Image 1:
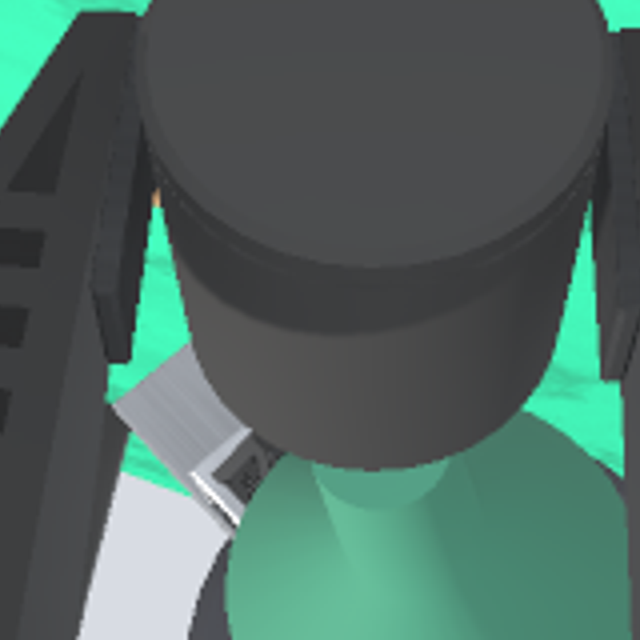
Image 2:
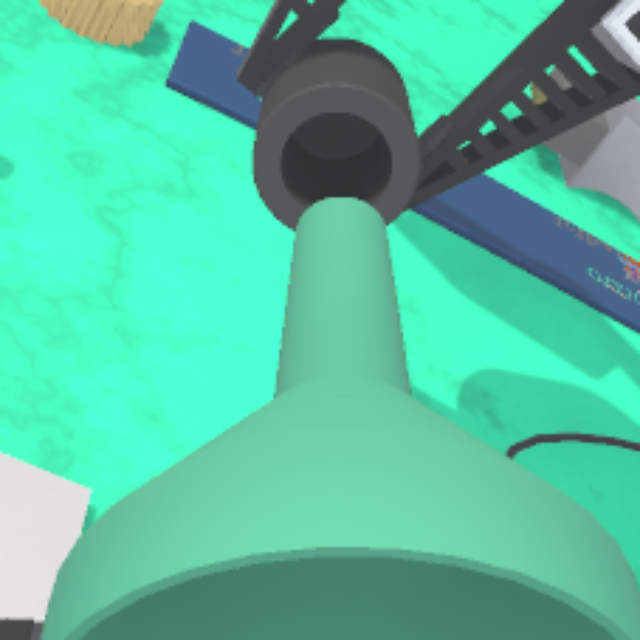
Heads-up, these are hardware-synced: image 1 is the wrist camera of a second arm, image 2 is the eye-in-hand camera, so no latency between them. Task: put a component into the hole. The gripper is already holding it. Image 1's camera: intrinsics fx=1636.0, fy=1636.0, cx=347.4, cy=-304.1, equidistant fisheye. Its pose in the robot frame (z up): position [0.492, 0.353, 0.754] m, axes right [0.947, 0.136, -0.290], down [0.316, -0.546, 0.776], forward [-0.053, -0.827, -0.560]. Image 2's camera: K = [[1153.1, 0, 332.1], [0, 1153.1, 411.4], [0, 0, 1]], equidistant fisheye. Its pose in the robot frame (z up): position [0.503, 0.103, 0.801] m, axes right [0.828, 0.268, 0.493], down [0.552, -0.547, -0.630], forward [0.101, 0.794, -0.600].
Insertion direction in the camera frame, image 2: [0.00, -0.53, 0.85]
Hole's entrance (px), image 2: (336, 165)
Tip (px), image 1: (379, 441)
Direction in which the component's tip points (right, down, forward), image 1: [-0.11, -0.66, -0.75]
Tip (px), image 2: (341, 237)
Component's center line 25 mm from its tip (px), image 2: (342, 361)
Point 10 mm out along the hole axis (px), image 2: (336, 190)
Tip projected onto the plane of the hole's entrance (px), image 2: (339, 166)
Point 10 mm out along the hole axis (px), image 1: (374, 361)
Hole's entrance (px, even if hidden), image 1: (374, 300)

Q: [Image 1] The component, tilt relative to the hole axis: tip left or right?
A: Left

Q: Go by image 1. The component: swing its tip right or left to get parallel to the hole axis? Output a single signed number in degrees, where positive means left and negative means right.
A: -5
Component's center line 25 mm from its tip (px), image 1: (405, 510)

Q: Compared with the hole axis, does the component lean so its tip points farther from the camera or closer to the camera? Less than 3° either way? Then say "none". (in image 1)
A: Closer

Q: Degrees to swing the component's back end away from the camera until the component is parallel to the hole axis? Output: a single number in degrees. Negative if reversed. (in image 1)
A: -6
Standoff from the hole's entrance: 25.6 mm
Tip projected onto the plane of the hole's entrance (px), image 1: (381, 302)

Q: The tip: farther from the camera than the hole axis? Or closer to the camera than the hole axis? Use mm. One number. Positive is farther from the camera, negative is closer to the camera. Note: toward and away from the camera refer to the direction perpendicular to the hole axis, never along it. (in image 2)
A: 0.2
